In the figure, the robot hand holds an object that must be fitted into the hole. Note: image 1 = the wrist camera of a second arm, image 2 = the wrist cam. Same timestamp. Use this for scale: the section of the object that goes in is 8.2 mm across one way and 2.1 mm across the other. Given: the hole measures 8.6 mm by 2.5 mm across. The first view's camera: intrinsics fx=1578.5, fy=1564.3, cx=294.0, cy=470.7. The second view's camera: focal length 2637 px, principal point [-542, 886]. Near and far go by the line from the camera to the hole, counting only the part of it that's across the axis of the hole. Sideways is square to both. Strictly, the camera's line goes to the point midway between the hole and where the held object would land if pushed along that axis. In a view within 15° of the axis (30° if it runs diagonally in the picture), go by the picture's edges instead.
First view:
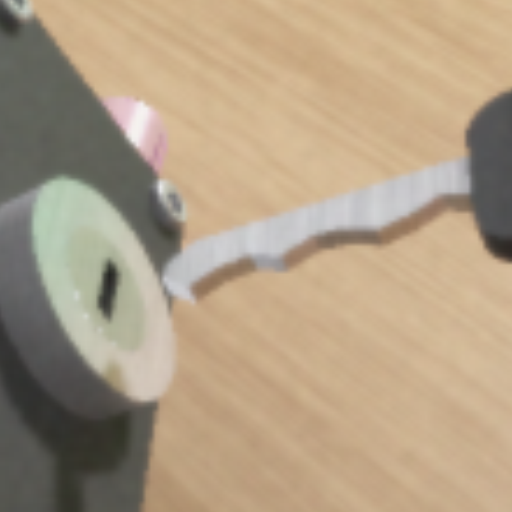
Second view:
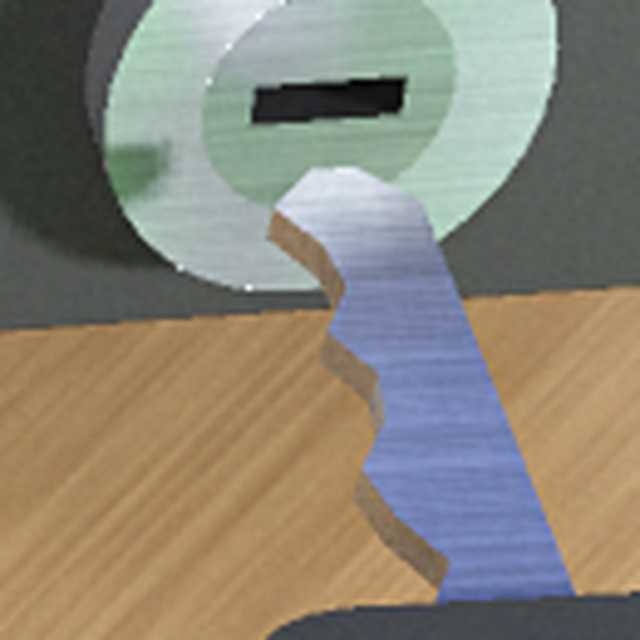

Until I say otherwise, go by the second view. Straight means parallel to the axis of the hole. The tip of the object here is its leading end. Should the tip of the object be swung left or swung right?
It should be swung left.
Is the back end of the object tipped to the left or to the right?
left
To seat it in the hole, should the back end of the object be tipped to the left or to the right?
right
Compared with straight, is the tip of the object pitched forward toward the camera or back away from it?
The tip is pitched forward toward the camera.
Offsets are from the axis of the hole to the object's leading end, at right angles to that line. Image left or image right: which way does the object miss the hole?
Image left
